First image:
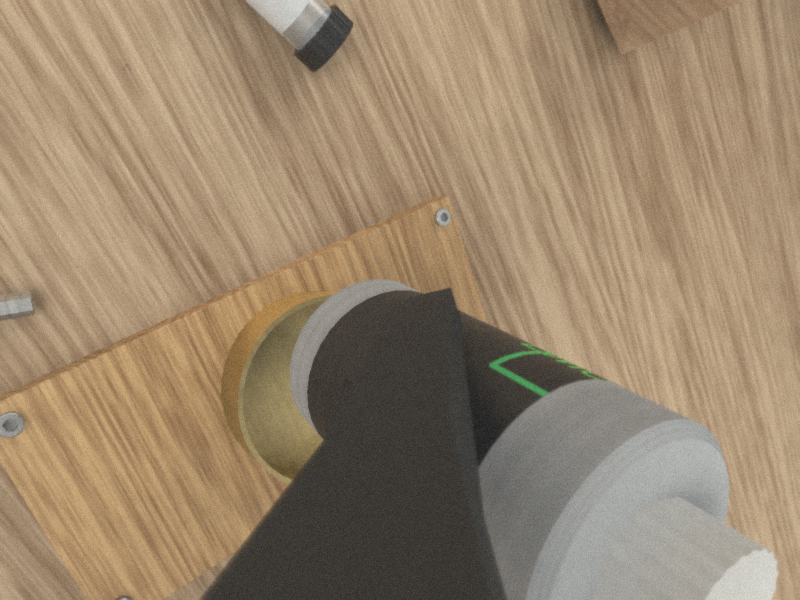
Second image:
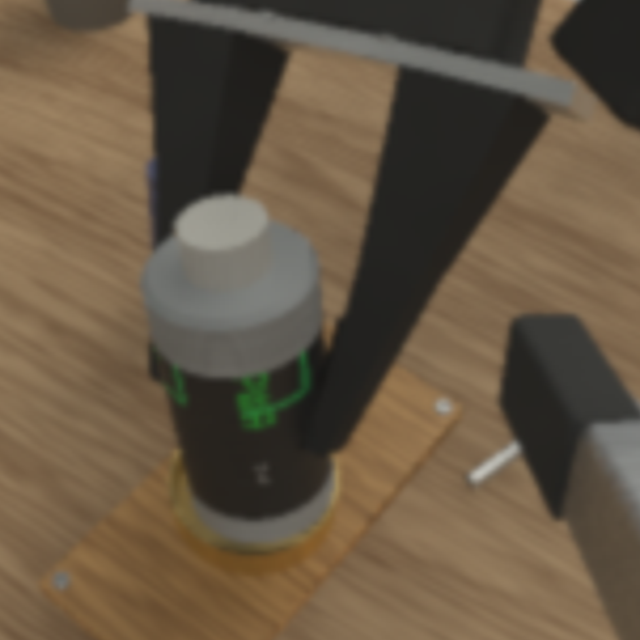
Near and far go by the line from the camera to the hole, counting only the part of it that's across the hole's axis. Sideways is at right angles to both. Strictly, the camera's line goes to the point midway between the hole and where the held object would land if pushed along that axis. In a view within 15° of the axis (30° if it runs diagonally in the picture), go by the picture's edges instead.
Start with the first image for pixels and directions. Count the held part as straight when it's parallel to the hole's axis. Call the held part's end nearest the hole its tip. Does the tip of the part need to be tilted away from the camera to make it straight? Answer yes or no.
yes
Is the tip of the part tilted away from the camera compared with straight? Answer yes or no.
no
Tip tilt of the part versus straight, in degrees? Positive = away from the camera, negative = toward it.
-5°
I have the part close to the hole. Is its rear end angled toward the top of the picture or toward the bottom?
Bottom
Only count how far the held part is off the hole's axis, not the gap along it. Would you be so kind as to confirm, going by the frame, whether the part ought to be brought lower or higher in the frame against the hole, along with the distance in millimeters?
Lower, 11.1 mm
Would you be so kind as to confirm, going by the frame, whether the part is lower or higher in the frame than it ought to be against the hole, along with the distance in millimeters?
Higher, 11.1 mm
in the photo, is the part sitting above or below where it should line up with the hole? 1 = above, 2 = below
1
